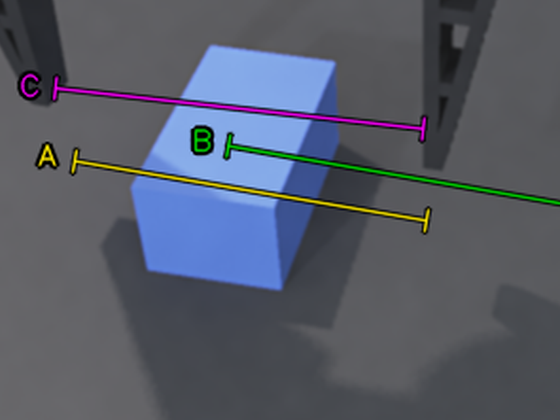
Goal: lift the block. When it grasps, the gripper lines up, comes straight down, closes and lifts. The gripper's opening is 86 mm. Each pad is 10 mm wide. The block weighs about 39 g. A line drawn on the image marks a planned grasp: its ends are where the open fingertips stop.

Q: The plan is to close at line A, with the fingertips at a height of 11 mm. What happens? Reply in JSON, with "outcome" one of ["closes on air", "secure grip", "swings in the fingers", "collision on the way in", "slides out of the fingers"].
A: {"outcome": "secure grip"}
